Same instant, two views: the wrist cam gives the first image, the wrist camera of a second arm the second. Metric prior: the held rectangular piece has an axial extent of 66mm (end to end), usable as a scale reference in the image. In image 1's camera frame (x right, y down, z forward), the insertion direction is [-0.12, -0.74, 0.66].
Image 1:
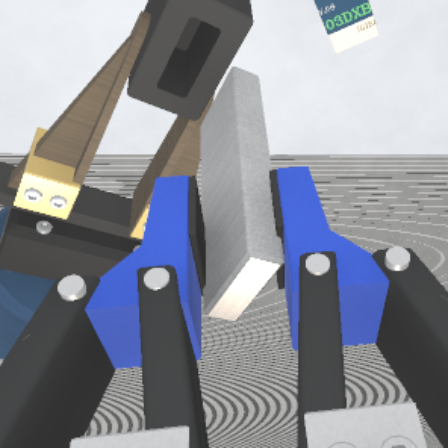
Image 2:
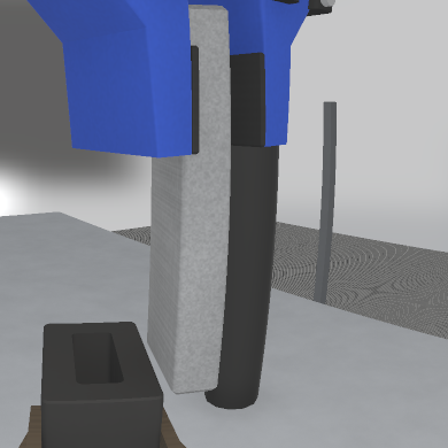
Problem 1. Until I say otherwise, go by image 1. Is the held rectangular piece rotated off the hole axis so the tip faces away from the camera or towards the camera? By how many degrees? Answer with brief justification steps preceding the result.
If it were straight, the held rectangular piece would be seen about 36° from end-on
It's seen about 36° from end-on
Its rear end leans 36 - 36 = 0°
Answer: 0°

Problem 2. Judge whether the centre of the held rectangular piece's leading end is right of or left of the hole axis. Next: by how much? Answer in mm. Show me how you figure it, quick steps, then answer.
Tip at [228, 101], hole at [187, 59]
Gap along the axis ≈ 0.1 mm
Pushed straight in, it lands at [228, 101]
Its miss has a component of 39.3 px right
Scale that way ≈ 3.65 px/mm
Offset = 39.3 / 3.65 = 10.8 mm
Answer: Right, 10.8 mm

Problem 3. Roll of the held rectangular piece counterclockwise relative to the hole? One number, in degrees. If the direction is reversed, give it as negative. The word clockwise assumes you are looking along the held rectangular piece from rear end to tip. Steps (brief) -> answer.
Across its tip, its midline runs from [218, 97] to [239, 105]
Matched to the hole, that would run from [218, 97] to [238, 105]
So it's rolled about 2° counterclockwise
Answer: 2

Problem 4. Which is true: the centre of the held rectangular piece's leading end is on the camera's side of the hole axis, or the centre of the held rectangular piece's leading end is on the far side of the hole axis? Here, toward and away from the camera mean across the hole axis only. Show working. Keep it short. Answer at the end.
Image 1: tip at [228, 101], hole at [187, 59]
Image 2: tip at [178, 366], hole at [95, 355]
Let g be the gap along the axis, d the offset away from image 1's camera, and s the offset to the right in image 1
s ≈ 10.8 mm
In image 1 it looks 10.8 mm out along the axis: 0.53 g + 0.85 d - 0.05 s = 10.8
In image 2 it looks -2.4 mm out along the axis: 0.89 g - 0.38 d + 0.23 s = -2.4
Solving: g = 0.2 mm, d = 13.2 mm
Answer: Far side

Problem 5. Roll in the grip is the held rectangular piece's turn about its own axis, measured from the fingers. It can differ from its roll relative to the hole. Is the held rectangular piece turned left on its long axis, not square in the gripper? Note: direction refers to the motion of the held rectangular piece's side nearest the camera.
No
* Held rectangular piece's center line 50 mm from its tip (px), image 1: [238, 232]
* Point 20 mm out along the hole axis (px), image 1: [187, 104]
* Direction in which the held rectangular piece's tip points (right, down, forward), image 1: [-0.12, -0.74, 0.66]
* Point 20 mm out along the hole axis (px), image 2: [96, 264]
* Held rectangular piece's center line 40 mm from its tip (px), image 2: [187, 163]
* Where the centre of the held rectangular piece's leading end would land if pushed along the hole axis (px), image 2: [178, 366]
